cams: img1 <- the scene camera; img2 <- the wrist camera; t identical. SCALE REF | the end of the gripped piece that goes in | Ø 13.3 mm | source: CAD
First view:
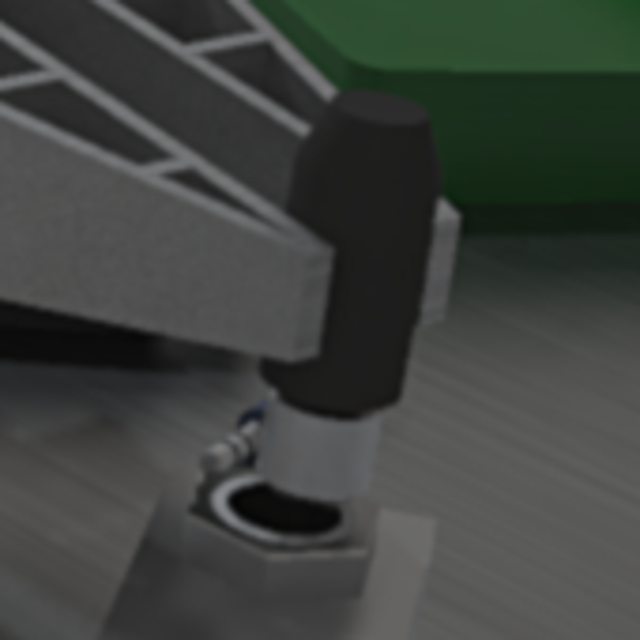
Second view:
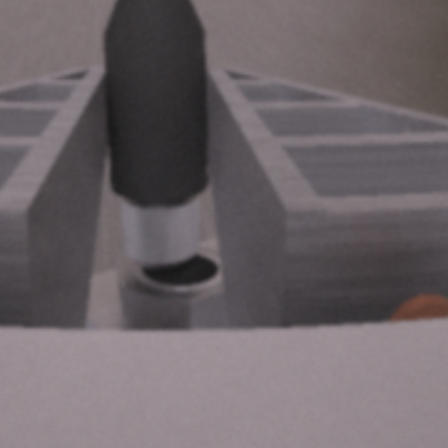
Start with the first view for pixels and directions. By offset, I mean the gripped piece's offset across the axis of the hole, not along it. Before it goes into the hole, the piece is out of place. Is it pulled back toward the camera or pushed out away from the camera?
Pushed out
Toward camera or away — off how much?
2.1 mm away from the camera.
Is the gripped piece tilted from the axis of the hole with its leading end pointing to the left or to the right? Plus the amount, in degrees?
1° left
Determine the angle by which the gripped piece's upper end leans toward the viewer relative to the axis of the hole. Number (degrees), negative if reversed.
-1
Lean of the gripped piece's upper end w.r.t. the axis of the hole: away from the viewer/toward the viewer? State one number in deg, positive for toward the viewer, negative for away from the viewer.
-1
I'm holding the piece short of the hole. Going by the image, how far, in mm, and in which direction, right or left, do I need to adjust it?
2.6 mm, left
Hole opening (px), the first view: [284, 509]
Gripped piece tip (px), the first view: [309, 489]
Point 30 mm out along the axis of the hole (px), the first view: [320, 273]
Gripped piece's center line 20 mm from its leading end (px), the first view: [338, 333]
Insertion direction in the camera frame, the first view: [-0.11, 0.94, 0.31]
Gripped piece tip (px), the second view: [161, 257]
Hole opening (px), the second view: [180, 268]
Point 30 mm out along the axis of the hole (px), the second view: [181, 107]
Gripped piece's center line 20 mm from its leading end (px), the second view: [158, 151]
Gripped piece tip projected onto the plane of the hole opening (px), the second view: [161, 267]
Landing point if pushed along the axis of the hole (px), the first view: [307, 504]
